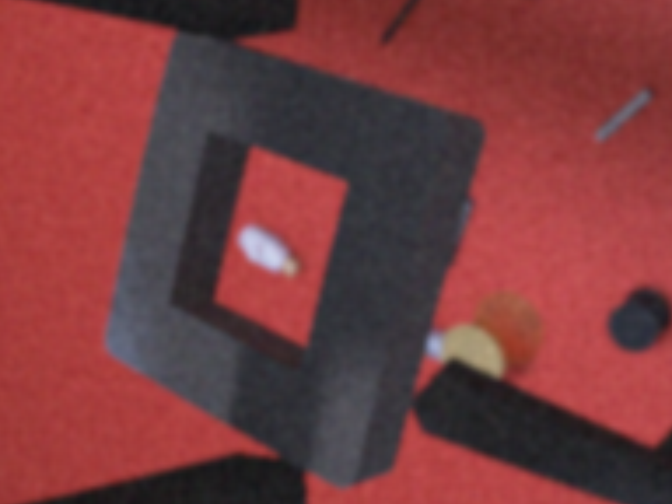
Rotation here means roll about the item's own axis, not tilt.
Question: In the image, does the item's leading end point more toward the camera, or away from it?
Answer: away
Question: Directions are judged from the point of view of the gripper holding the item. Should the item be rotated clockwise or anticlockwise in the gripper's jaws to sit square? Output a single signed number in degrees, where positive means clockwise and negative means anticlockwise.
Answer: -19
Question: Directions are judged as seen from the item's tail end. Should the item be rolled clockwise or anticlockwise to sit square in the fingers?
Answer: anticlockwise
